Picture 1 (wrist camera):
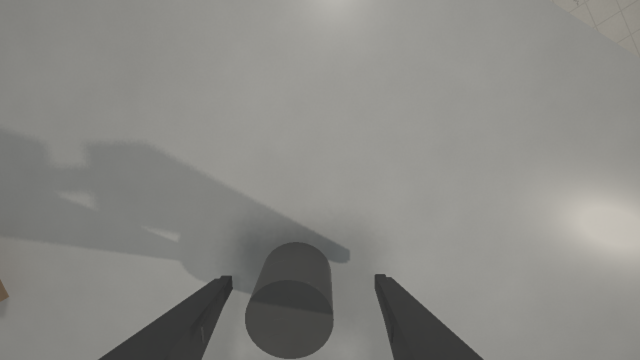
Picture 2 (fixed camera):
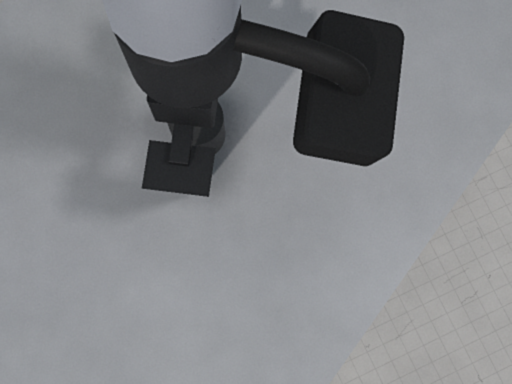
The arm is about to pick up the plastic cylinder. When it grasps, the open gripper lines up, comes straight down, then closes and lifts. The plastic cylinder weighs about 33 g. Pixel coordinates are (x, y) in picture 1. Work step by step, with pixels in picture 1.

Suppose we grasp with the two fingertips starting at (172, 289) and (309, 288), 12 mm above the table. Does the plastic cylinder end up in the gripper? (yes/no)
Way in: a finger hits the plastic cylinder at (318, 329).
Answer: no
